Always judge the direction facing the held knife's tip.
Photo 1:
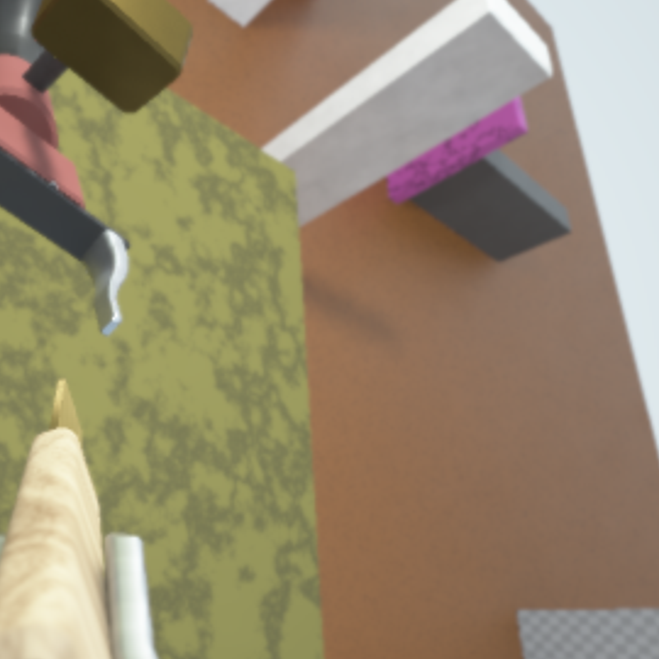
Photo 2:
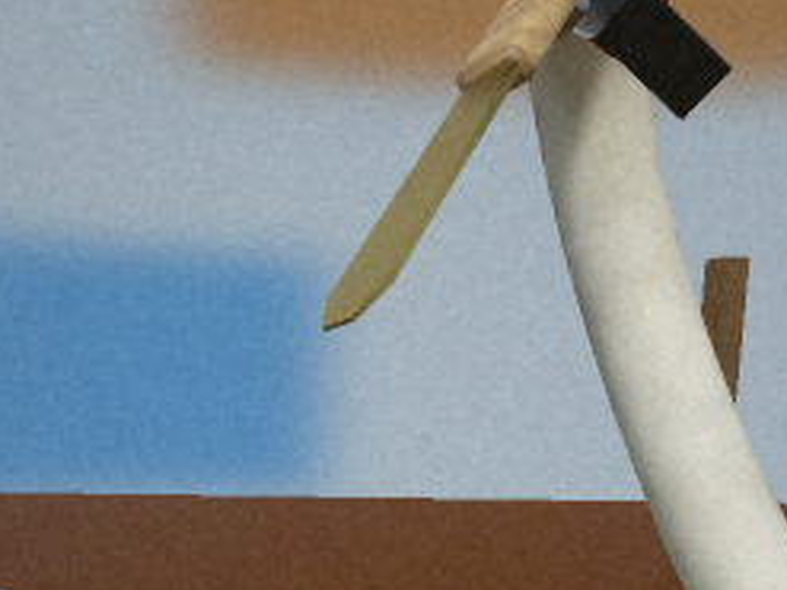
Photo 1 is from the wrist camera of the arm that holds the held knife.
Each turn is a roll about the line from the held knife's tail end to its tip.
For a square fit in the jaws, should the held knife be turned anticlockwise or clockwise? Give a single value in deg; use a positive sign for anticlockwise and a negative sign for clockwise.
17
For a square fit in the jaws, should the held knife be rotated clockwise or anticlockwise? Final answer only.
Anticlockwise
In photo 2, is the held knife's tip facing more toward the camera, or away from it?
Toward
